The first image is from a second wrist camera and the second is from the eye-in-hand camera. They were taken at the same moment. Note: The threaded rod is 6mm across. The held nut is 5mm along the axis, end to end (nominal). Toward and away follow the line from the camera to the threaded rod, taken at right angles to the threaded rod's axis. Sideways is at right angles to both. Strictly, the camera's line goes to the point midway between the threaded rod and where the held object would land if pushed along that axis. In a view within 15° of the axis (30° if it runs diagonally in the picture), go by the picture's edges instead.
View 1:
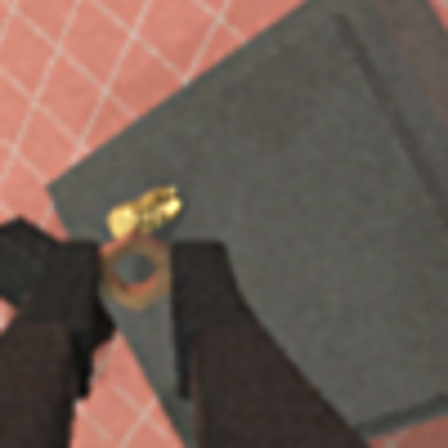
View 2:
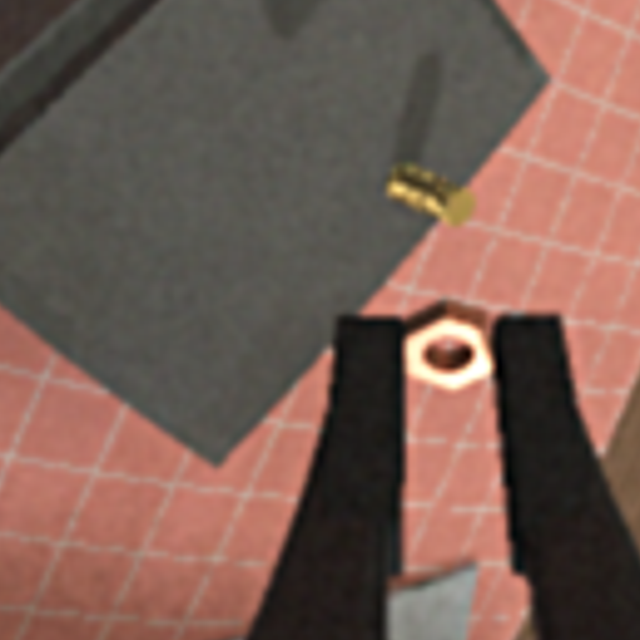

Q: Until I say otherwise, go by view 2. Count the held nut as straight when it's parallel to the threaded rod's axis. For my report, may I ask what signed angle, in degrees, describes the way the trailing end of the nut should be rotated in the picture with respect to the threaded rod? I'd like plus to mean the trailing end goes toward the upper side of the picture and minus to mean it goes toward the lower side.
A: +30°
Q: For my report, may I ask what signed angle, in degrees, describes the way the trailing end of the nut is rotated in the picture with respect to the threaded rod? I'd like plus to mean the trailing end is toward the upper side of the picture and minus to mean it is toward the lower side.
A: -30°
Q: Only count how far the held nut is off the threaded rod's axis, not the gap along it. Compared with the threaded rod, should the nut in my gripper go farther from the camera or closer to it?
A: It should go farther from the camera.
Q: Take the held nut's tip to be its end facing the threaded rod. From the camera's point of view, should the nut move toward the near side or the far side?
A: Toward the far side.
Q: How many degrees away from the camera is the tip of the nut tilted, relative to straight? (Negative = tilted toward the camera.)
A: 27°
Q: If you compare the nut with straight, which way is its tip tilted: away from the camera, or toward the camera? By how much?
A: Away from the camera, 27 degrees
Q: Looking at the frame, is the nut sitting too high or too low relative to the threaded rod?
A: Too low
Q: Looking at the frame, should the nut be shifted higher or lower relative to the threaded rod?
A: Higher
